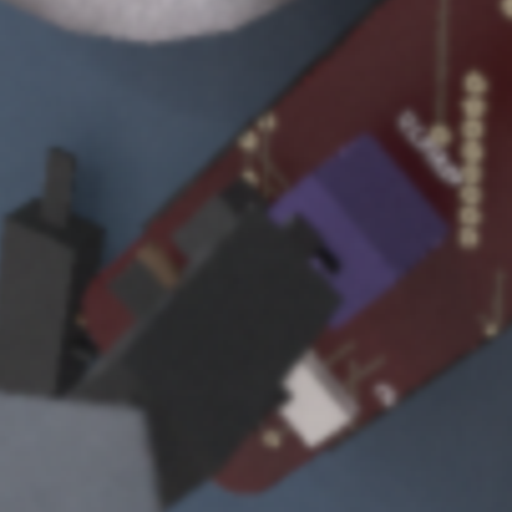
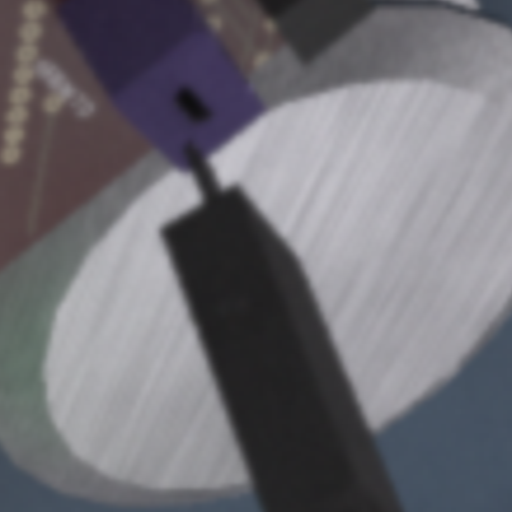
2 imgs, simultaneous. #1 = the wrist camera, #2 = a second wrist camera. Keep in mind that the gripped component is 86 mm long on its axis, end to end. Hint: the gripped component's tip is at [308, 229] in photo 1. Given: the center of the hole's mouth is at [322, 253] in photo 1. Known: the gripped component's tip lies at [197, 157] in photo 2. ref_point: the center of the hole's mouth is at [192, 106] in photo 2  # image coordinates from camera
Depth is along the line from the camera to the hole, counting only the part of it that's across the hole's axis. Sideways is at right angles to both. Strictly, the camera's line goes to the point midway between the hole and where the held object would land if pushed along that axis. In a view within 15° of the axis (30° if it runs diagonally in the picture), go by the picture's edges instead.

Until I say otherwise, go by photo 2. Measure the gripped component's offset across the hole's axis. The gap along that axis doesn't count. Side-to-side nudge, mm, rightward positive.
2.1 mm

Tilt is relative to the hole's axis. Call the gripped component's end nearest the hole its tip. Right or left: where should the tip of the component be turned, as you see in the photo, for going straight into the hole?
left

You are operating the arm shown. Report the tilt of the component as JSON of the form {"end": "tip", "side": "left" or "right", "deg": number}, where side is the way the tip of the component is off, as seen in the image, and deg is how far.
{"end": "tip", "side": "right", "deg": 8}

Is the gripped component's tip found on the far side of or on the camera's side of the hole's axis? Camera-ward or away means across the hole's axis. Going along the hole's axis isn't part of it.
Far side

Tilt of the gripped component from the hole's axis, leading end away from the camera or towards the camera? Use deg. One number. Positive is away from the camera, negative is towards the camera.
5

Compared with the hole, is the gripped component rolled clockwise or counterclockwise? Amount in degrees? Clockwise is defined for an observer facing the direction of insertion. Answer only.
Clockwise, 2°
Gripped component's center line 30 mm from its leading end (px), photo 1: [195, 368]
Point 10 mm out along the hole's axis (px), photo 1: [271, 294]
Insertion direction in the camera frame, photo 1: [0.60, -0.46, 0.65]
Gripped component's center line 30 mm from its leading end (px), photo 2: [297, 414]
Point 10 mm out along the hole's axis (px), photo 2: [243, 184]
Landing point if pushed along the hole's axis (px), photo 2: [185, 138]
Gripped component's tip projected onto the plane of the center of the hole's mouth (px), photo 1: [320, 219]

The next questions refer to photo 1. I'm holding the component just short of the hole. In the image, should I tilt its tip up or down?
Down

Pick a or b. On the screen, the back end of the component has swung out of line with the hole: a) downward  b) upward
a
